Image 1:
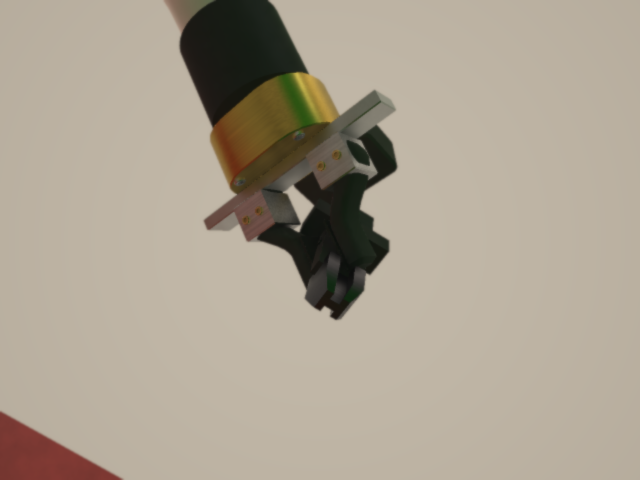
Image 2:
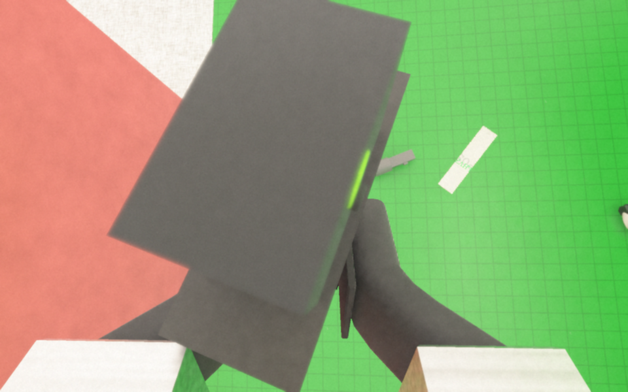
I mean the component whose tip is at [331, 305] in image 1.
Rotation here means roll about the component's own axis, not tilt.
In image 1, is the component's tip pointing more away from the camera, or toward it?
Toward
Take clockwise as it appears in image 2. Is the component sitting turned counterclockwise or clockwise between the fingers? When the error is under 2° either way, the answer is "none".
Clockwise
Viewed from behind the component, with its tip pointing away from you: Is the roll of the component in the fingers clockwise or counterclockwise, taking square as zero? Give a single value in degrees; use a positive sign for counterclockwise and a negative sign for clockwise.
-20
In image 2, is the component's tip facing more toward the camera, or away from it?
Away
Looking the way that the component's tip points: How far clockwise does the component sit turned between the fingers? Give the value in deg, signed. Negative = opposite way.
20
